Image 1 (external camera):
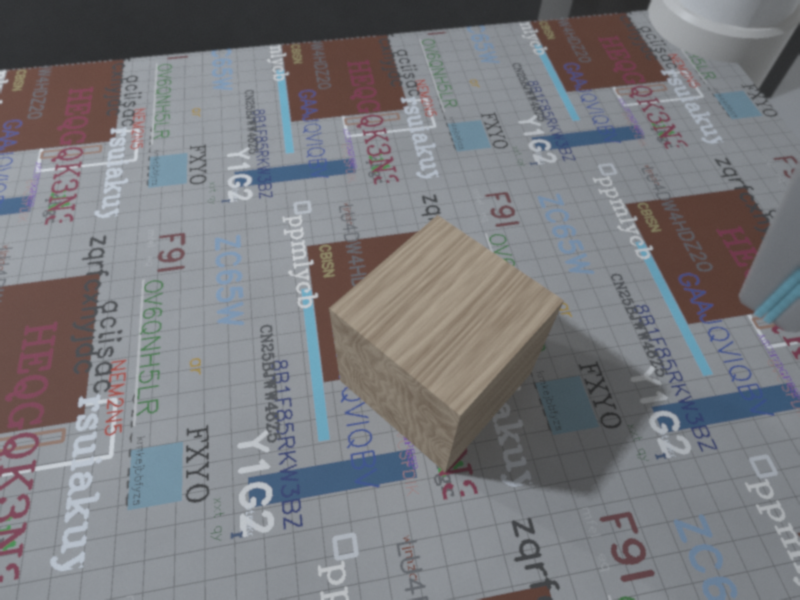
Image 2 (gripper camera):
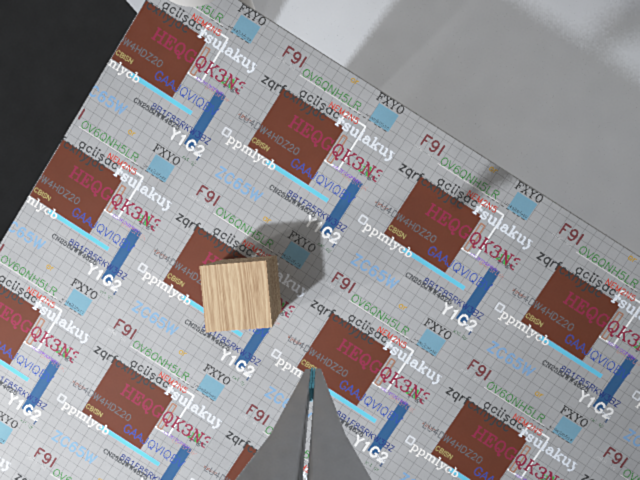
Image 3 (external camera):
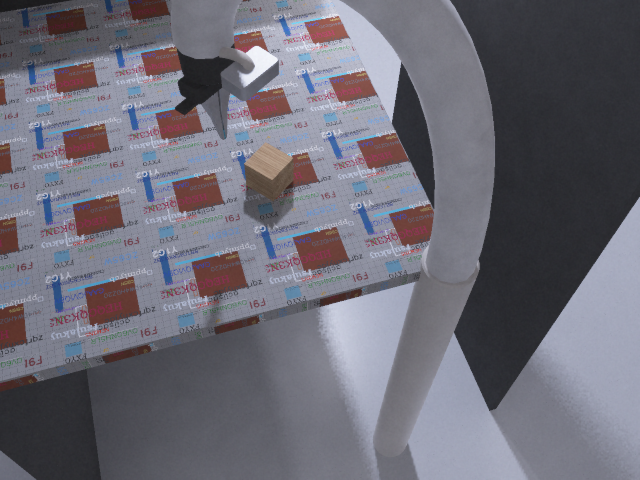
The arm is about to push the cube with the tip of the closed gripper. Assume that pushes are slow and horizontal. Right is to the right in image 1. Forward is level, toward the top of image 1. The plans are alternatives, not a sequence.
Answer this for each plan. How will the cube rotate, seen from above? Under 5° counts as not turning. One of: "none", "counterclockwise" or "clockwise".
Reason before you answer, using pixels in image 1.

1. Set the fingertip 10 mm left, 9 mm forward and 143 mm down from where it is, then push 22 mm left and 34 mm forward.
Center of mass: (441, 344)
Path: (512, 503) to (444, 411)
Looking along the push, its line passes 10 mm left of the center of mass.
Pushing on the left turns it clockwise.
Answer: clockwise

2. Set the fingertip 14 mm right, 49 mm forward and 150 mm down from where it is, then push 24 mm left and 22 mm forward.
Center of mass: (441, 344)
Path: (558, 404) to (493, 355)
Looking along the push, its line passes 21 mm right of the center of mass.
Pushing on the right turns it counterclockwise.
Answer: counterclockwise

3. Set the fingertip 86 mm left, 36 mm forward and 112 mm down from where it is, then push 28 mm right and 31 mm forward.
Center of mass: (441, 344)
Path: (290, 393) to (376, 315)
Looking along the push, its line passes 20 mm left of the center of mass.
Pushing on the left turns it clockwise.
Answer: clockwise

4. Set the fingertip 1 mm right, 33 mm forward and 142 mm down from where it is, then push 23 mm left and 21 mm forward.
Center of mass: (441, 344)
Path: (535, 436) to (469, 384)
The line of the push goes through the center of mass.
That leaves almost no lever to turn it.
Answer: none

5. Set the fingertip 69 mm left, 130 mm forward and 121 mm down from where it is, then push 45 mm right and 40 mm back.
Center of mass: (441, 344)
Path: (357, 202) to (468, 280)
Looking along the push, its line passes 26 mm left of the center of mass.
Pushing on the left turns it clockwise.
Answer: clockwise

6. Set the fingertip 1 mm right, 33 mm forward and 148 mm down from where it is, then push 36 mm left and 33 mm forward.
Center of mass: (441, 344)
Path: (532, 441) to (433, 363)
The line of the push goes through the center of mass.
That leaves almost no lever to turn it.
Answer: none

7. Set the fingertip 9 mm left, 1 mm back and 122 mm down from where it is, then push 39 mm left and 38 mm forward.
Center of mass: (441, 344)
Path: (532, 517) to (406, 403)
Looking along the push, its line passes 29 mm left of the center of mass.
Pushing on the left turns it clockwise.
Answer: clockwise

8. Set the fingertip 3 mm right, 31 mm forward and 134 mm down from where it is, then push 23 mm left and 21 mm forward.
Center of mass: (441, 344)
Path: (546, 435) to (477, 381)
Looking along the push, its line passes 1 mm left of the center of mass.
That leaves almost no lever to turn it.
Answer: none
